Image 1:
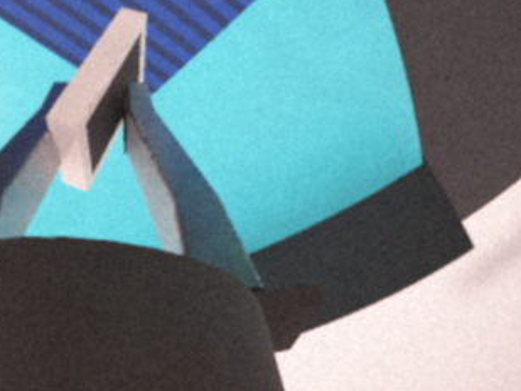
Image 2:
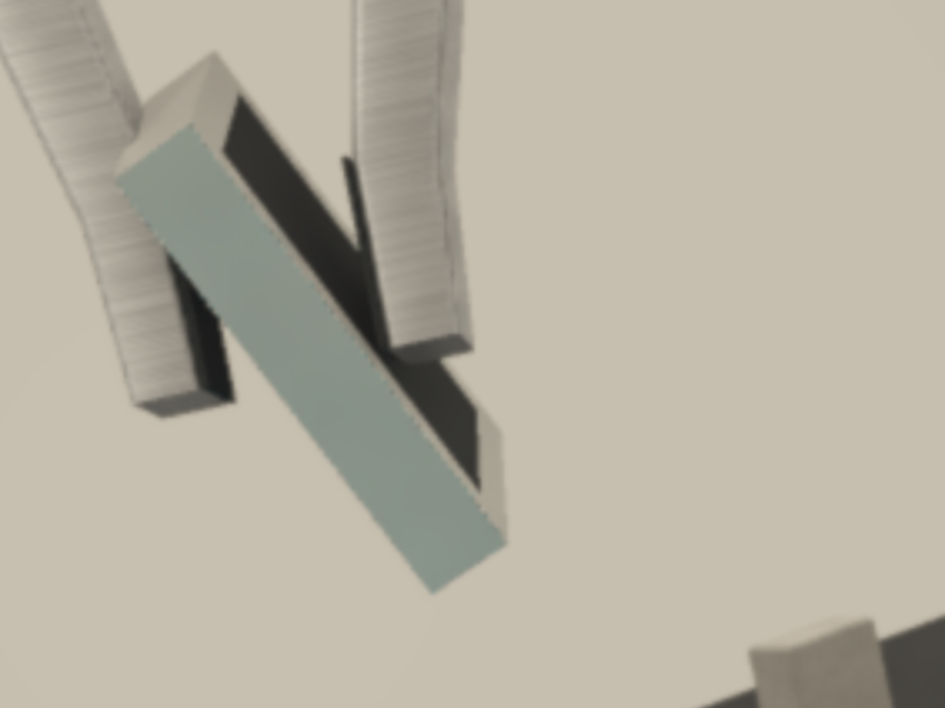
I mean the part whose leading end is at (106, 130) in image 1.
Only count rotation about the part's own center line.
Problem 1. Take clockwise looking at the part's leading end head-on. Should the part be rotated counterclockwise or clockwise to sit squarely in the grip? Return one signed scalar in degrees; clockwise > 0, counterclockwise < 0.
23
